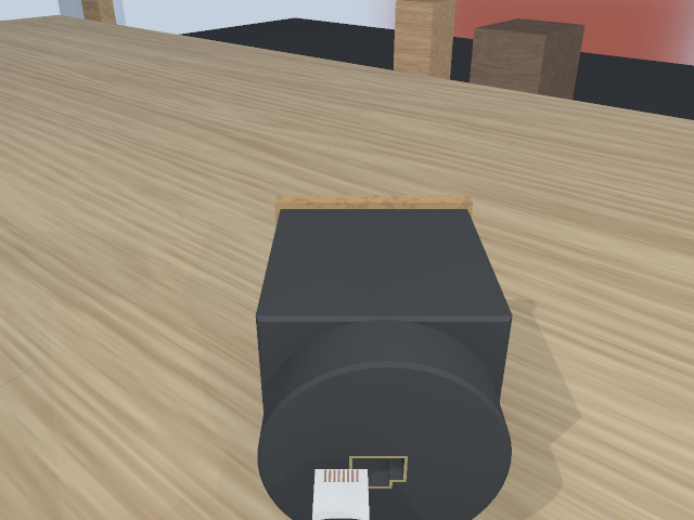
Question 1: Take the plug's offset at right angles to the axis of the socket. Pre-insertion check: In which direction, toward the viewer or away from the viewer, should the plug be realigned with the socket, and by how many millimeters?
Away from the viewer, 4.1 mm
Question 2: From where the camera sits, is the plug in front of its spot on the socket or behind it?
in front
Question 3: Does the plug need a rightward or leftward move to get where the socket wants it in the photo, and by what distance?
Rightward, 8.5 mm
